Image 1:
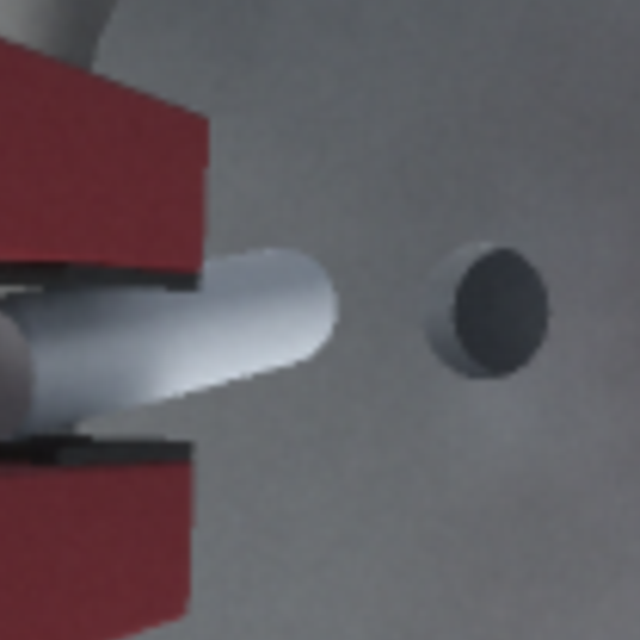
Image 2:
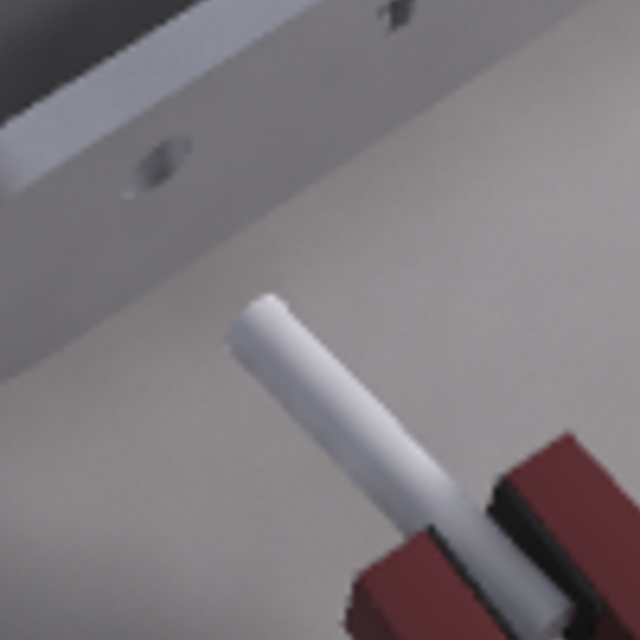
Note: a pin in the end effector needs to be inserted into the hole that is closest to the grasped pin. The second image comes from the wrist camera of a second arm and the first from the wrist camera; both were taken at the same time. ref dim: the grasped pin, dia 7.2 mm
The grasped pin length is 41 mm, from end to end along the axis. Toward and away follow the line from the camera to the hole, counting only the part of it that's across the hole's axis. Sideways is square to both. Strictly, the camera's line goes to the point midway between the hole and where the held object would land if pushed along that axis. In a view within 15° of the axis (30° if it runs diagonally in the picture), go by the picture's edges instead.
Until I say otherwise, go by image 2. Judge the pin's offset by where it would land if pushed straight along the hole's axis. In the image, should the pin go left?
No

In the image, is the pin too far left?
Yes

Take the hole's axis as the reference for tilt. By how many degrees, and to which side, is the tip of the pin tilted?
5.2° to the left

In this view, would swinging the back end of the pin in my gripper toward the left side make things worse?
No

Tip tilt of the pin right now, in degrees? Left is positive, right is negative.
+5.2°

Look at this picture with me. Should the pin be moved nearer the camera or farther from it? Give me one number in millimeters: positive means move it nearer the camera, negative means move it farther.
+7 mm

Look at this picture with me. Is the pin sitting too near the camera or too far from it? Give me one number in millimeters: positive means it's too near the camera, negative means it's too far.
-7 mm
